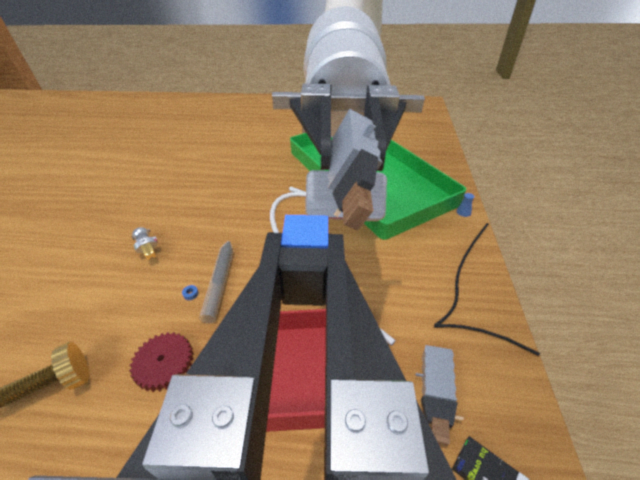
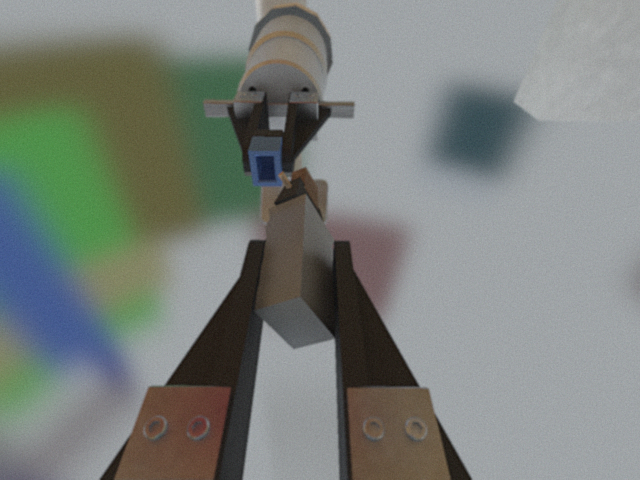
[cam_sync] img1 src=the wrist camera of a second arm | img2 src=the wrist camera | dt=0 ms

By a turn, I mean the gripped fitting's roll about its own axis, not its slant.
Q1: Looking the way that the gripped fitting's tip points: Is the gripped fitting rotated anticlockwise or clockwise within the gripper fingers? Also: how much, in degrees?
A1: 26.4 degrees anticlockwise
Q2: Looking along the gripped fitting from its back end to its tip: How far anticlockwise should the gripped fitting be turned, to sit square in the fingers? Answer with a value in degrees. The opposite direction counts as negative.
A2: -26.4
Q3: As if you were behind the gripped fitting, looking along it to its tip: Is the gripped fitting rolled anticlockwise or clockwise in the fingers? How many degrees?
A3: 26.4 degrees anticlockwise
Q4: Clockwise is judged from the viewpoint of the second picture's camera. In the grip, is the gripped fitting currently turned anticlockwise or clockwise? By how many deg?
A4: 26.4 degrees anticlockwise
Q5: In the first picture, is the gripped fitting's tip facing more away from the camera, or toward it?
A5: toward
